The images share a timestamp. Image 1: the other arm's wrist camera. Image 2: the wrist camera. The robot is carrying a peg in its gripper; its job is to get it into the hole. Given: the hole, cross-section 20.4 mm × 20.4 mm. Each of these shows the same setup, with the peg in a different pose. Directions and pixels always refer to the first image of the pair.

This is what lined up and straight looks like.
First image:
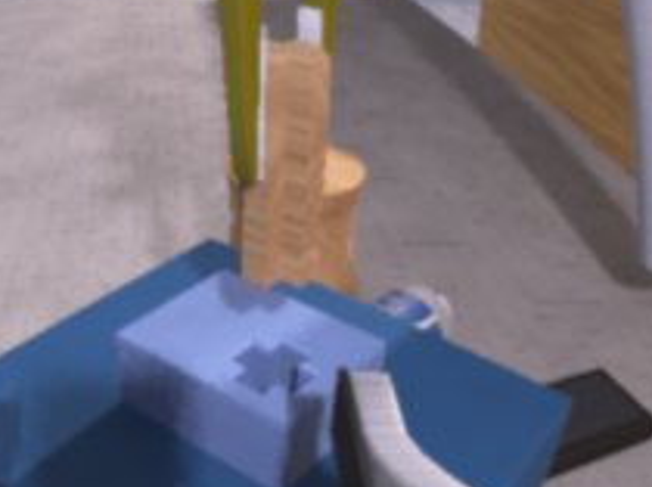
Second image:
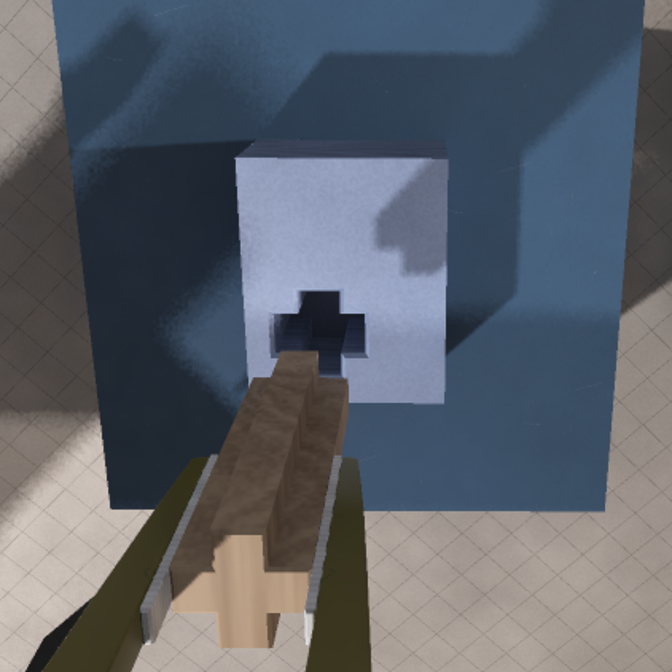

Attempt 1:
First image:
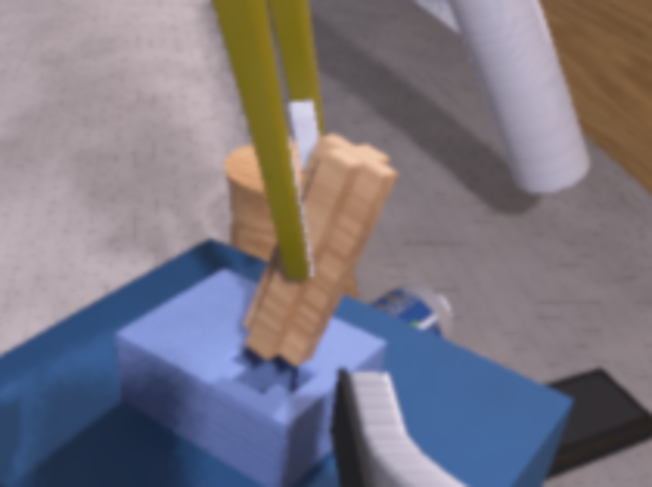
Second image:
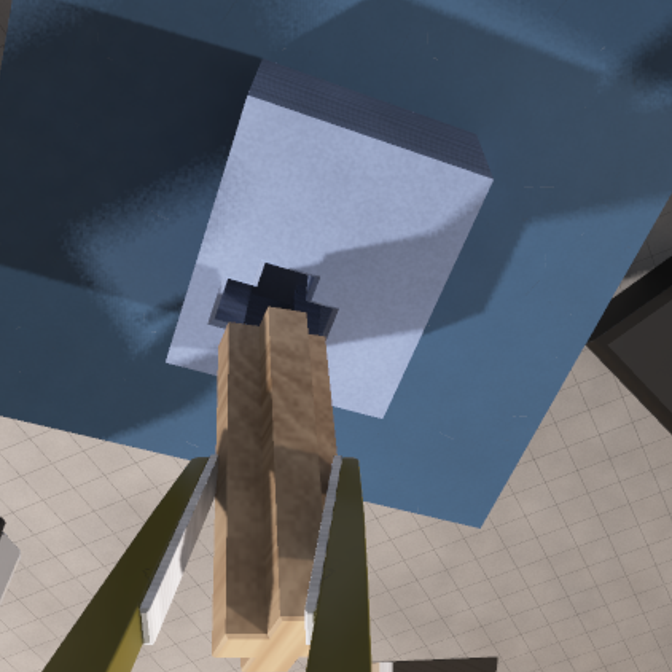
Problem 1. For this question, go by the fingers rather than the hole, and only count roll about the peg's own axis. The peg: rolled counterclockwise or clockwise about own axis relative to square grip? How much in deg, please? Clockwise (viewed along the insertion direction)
Clockwise, 24°
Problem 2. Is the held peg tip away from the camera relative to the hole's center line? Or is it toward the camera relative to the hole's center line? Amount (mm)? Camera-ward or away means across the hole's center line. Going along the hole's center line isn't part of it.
Away, 0.2 mm
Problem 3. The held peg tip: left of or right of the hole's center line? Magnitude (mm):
Right, 0.8 mm
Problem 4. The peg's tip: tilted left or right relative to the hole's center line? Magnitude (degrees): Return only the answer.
Left, 17°
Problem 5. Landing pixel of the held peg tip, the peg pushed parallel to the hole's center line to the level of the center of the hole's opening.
(275, 364)

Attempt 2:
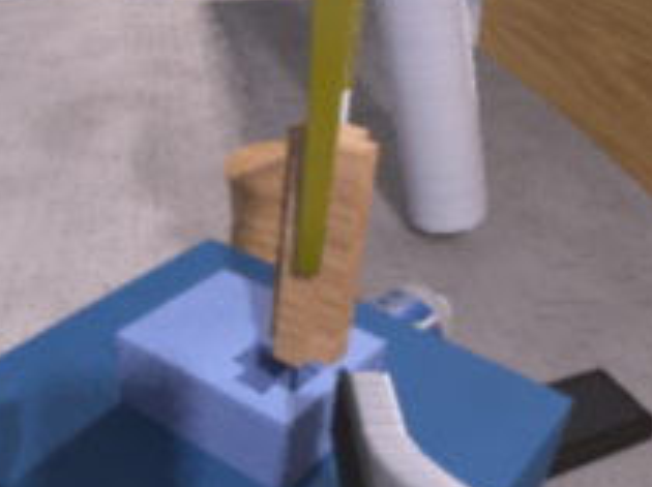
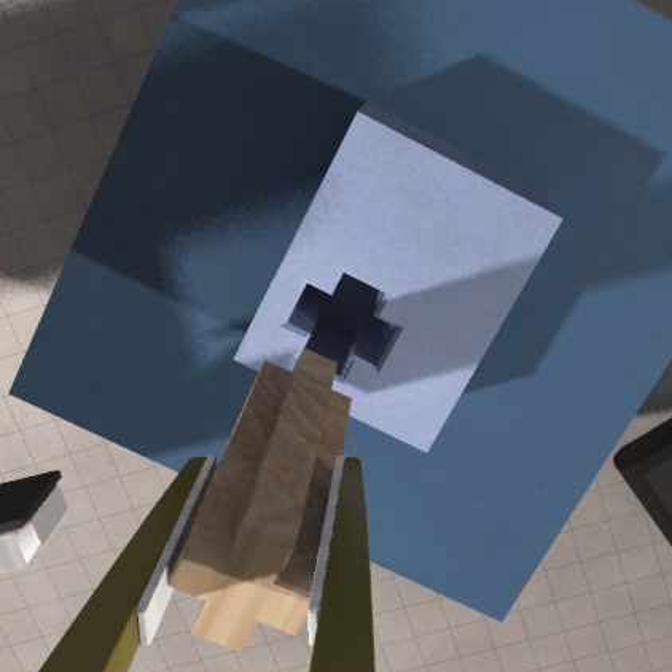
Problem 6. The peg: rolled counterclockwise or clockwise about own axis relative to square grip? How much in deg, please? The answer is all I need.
Clockwise, 26°
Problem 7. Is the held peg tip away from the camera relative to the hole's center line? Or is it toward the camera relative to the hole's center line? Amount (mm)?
Toward, 7.6 mm
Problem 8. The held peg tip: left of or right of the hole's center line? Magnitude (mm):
Right, 8.2 mm
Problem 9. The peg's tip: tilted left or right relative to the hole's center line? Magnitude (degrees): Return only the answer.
Left, 2°
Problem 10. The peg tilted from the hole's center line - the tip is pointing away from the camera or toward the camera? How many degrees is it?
Toward, 1°
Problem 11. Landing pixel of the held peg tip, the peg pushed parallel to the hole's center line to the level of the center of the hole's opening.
(303, 385)

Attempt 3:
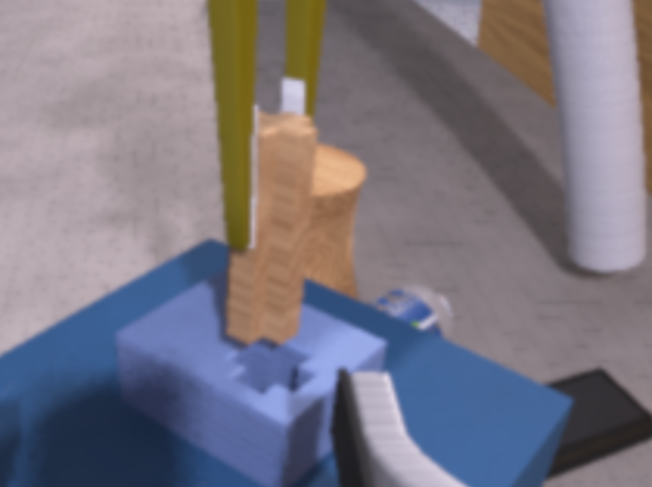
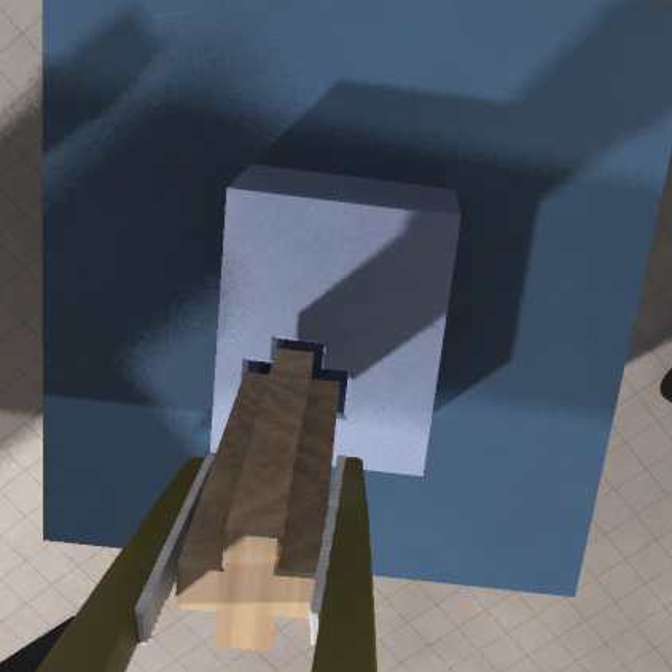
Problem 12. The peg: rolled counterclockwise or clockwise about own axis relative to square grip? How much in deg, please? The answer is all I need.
Clockwise, 8°
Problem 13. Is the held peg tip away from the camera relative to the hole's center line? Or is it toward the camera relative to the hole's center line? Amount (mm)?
Away, 2.7 mm
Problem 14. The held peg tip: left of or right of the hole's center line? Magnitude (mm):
Left, 3.3 mm
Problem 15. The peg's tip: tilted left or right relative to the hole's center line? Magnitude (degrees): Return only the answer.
Left, 2°
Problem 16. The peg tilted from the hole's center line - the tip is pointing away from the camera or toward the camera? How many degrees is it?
Toward, 2°
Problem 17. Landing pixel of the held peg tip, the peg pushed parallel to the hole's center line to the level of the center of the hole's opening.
(259, 357)
